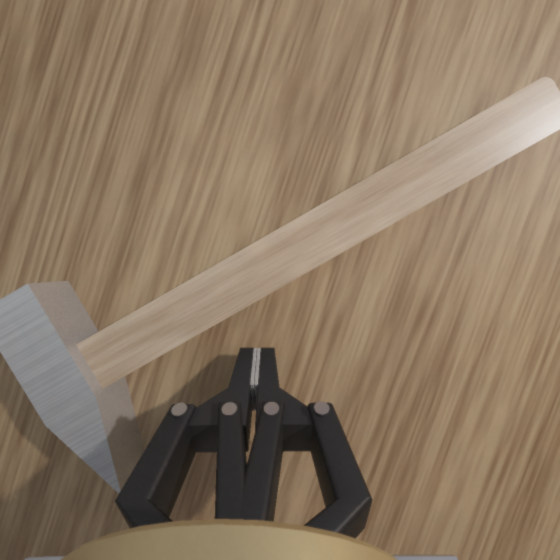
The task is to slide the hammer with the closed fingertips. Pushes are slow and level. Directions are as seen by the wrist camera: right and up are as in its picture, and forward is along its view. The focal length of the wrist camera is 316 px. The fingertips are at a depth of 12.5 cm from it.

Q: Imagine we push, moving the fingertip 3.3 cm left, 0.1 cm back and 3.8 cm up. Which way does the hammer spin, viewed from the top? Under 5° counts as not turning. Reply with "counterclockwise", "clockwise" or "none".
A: counterclockwise

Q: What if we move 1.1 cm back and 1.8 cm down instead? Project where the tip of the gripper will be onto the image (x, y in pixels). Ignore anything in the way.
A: (256, 417)

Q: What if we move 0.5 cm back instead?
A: (257, 363)
